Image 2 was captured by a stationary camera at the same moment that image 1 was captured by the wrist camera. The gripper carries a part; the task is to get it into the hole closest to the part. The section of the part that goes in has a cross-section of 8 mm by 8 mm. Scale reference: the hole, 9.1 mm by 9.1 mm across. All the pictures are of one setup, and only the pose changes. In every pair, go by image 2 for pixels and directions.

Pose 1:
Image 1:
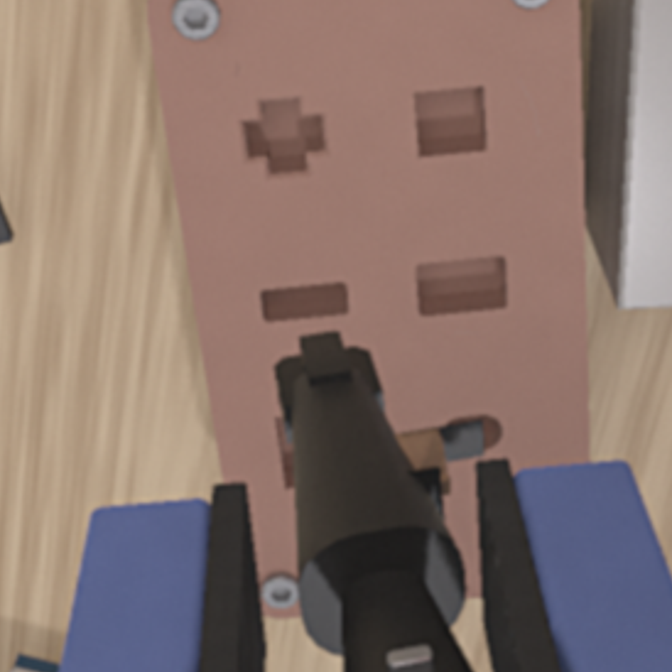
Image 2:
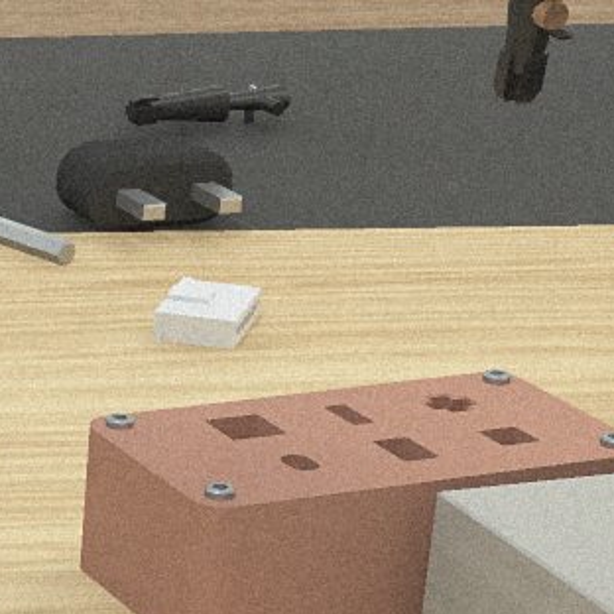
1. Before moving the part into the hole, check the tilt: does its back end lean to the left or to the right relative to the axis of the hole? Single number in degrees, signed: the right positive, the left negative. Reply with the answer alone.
+4

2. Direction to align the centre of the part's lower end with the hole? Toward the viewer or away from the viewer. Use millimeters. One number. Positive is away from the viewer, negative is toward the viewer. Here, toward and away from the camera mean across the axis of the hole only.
+1

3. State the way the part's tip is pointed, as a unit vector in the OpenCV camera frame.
[-0.05, 0.85, 0.53]

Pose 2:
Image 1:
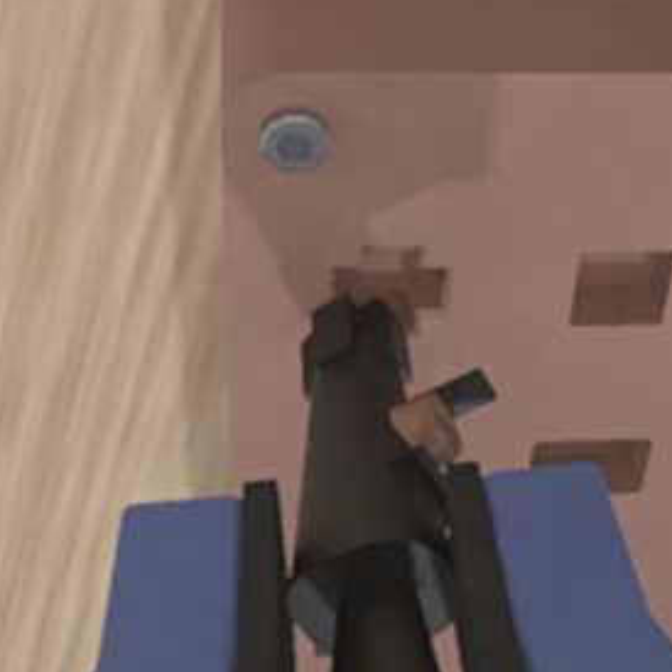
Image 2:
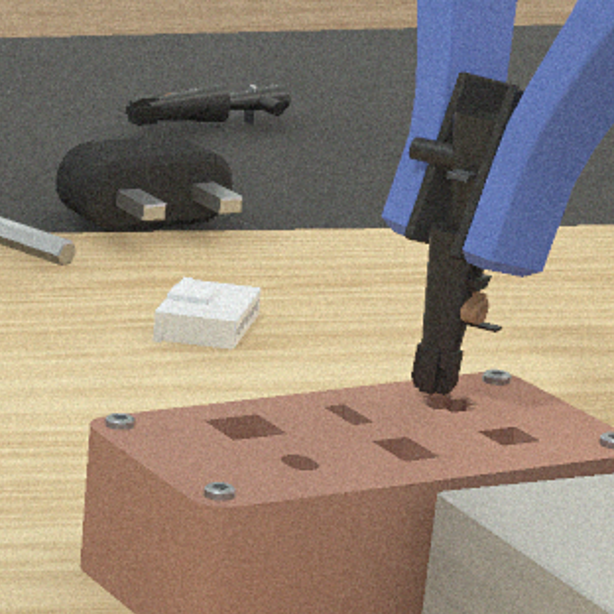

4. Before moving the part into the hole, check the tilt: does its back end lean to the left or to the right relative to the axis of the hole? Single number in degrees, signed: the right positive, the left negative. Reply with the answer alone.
+3

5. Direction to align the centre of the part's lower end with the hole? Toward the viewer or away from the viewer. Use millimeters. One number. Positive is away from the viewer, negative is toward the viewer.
-1

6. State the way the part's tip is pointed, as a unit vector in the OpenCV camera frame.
[-0.09, 0.91, 0.40]
